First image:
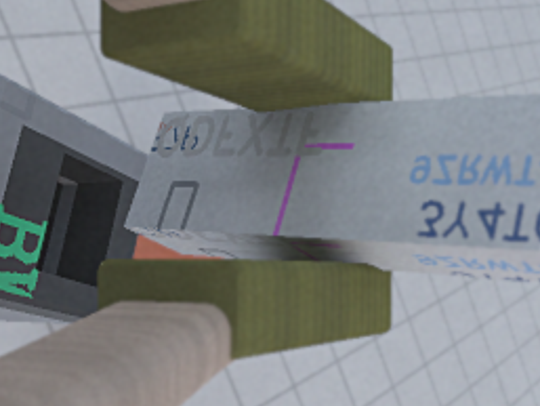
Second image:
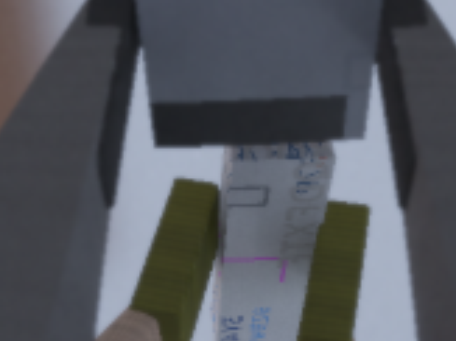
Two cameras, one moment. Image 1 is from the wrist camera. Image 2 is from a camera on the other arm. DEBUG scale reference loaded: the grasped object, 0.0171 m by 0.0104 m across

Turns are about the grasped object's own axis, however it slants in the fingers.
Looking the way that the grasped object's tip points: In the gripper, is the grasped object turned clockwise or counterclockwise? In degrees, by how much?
clockwise, 19 degrees
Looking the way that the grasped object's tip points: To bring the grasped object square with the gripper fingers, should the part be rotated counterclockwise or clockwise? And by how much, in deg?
counterclockwise, 19 degrees
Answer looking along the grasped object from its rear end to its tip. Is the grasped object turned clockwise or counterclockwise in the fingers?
clockwise
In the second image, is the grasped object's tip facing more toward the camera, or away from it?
toward
